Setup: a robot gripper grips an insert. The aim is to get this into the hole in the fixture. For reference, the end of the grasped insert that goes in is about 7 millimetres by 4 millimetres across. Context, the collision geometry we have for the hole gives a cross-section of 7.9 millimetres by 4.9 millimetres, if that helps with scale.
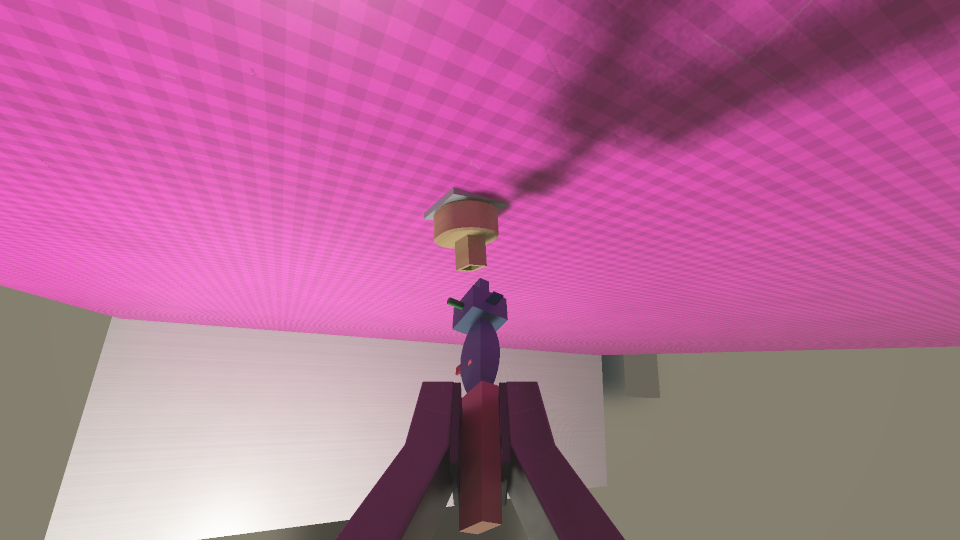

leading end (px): [479, 284]
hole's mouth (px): [471, 268]
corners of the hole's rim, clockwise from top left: [460, 269], [470, 265], [481, 266], [471, 270]
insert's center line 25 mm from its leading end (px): [479, 339]
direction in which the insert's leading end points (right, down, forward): [0.00, -0.68, 0.73]
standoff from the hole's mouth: 7.8 mm
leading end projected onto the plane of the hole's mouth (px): [478, 264]

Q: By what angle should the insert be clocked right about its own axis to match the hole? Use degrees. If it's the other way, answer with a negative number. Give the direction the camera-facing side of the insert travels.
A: -1

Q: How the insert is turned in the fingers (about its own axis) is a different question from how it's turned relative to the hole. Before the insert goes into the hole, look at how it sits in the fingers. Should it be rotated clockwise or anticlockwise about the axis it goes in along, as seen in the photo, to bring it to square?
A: It should be rotated anticlockwise.

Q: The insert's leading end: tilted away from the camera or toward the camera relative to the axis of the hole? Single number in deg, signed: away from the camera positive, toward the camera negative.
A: 35

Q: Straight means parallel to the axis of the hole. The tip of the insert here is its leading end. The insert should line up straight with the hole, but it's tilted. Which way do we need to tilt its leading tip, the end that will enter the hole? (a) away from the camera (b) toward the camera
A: b

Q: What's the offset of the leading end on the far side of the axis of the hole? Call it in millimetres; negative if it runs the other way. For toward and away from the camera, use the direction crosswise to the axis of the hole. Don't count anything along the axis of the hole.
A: -5.4

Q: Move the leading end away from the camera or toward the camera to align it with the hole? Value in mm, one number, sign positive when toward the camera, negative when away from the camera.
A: -5.4

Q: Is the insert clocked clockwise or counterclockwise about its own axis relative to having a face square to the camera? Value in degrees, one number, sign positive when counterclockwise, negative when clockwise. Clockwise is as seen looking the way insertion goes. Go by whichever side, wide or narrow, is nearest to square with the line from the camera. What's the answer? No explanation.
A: -31

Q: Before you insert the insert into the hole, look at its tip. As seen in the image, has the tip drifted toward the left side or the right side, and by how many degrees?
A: The right side, 2 degrees
